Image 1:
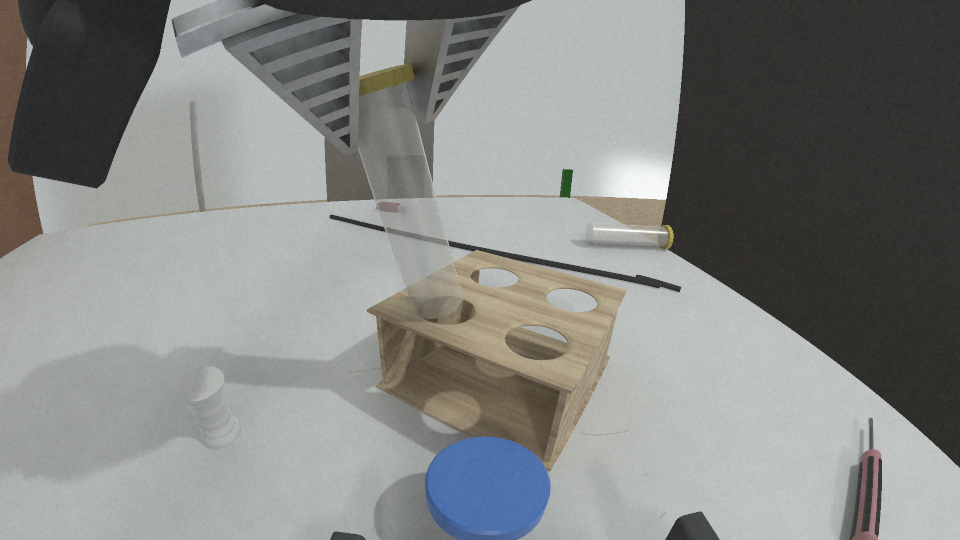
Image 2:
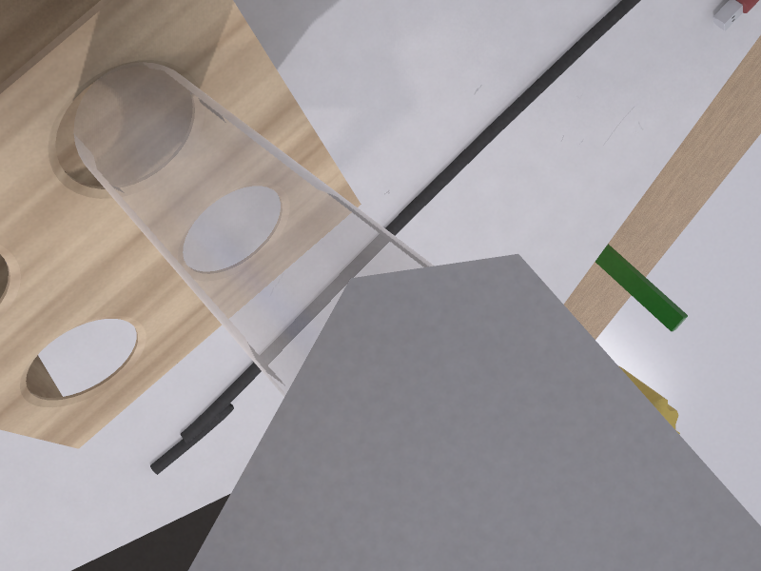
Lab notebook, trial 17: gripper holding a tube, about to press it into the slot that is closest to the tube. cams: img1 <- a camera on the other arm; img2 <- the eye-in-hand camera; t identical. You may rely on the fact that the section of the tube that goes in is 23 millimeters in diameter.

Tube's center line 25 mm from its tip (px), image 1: (424, 258)
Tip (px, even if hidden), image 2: (139, 126)
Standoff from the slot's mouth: 3 mm
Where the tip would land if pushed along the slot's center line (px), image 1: (438, 309)

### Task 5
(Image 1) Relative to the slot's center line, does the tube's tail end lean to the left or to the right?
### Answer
Left
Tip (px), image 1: (438, 303)
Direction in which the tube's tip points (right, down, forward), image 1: [0.18, 0.80, 0.57]
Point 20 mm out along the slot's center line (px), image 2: (187, 203)

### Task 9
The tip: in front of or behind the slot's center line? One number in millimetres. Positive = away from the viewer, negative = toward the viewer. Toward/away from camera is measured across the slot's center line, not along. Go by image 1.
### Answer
-1

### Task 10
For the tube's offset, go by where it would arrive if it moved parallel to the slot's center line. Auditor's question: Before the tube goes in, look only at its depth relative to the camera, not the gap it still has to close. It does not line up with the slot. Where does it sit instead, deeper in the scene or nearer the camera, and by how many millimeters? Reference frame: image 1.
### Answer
Nearer the camera, 1 mm
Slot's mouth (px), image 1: (446, 308)

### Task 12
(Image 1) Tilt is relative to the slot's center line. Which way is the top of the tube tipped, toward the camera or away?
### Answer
toward

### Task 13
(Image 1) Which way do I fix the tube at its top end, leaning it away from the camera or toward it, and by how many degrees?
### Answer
Away from the camera, 11°
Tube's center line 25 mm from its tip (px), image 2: (200, 183)
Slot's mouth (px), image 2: (131, 133)
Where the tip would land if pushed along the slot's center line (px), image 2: (130, 115)
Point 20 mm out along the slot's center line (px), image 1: (447, 268)

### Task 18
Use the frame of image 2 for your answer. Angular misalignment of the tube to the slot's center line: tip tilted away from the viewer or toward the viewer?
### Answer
Away

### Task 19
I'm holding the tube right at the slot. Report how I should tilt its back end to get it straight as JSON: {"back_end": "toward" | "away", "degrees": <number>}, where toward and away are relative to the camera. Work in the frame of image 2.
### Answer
{"back_end": "away", "degrees": 17}

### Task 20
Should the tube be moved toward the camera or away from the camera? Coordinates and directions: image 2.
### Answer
away from the camera

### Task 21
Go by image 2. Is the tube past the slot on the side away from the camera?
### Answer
No
